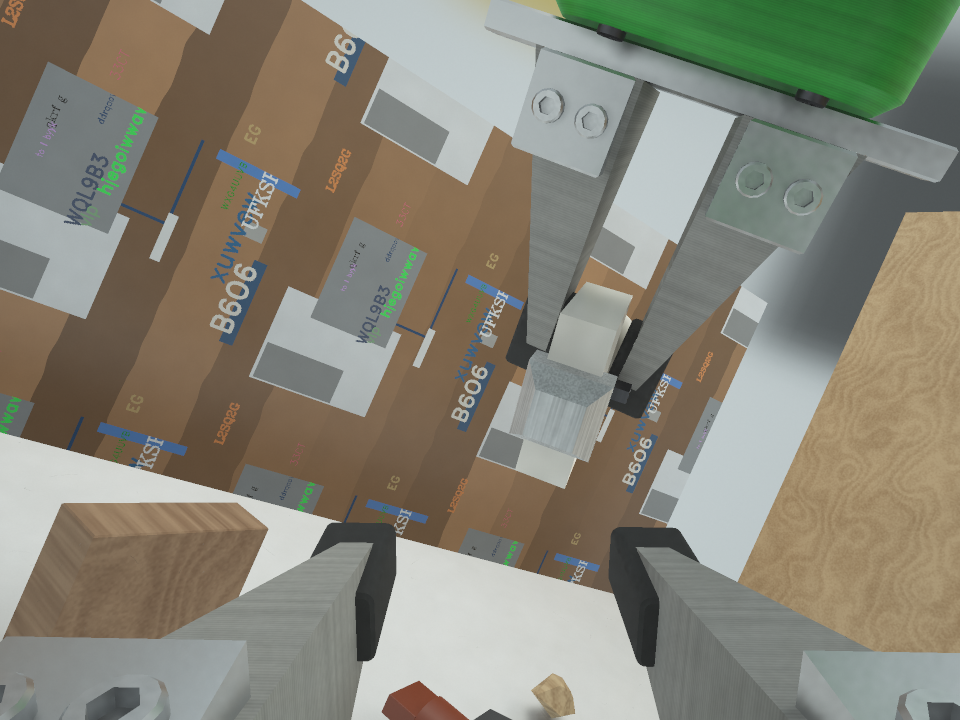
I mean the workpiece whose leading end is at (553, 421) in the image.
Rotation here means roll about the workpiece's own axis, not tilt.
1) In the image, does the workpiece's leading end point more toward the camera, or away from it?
Toward

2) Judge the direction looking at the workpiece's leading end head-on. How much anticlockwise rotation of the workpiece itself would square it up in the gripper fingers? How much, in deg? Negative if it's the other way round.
-6

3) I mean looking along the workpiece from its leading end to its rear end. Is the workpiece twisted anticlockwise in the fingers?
Yes

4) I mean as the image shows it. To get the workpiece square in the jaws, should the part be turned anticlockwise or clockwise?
Clockwise
